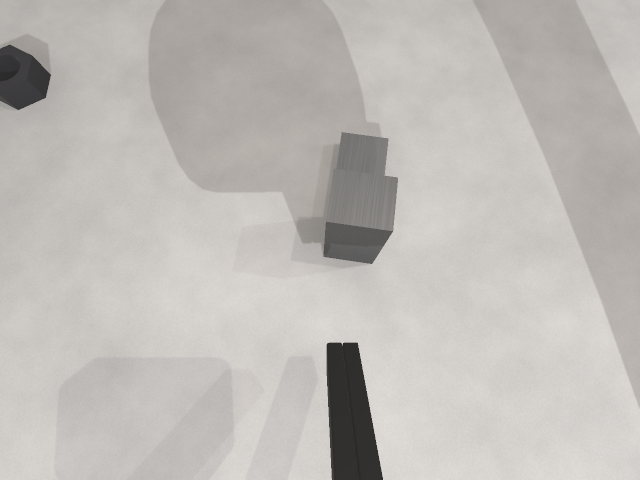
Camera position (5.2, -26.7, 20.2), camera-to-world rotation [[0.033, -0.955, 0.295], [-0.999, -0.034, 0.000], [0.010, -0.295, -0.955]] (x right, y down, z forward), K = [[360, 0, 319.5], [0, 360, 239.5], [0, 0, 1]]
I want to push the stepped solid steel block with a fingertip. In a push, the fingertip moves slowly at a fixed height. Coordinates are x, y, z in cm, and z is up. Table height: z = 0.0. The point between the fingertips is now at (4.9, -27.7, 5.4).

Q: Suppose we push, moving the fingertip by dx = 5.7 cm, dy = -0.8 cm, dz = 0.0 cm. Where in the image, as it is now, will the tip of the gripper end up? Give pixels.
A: (361, 223)

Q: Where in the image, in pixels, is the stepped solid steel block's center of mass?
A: (356, 207)

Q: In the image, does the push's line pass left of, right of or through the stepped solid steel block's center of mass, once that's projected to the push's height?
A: Through it

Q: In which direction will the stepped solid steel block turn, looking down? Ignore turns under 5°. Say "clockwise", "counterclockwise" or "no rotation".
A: no rotation

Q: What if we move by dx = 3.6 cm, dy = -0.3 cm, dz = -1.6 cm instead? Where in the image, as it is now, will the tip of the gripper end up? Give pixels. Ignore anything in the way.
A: (347, 277)

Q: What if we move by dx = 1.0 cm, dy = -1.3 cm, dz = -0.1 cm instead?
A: (373, 334)
